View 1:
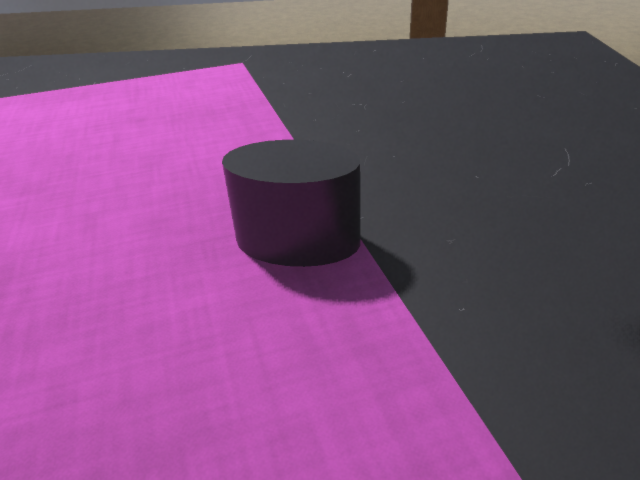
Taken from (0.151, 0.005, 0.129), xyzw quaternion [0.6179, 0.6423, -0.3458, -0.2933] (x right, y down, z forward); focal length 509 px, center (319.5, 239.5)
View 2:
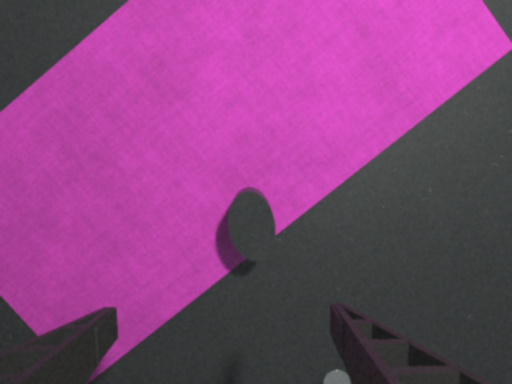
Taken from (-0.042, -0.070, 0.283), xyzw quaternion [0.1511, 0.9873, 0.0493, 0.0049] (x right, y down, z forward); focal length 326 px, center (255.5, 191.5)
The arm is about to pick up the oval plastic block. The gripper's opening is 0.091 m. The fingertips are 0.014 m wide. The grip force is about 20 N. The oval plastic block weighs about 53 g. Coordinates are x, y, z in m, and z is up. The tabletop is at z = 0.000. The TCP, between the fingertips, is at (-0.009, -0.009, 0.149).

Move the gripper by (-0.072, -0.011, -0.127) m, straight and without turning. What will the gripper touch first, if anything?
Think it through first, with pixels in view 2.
Path of the gripper's tip: (223, 320) to (319, 205)
Height above the table: 0.149 m to 0.022 m
After 0.129 m, a finger hits the oval plastic block at (252, 205).
Answer: The oval plastic block
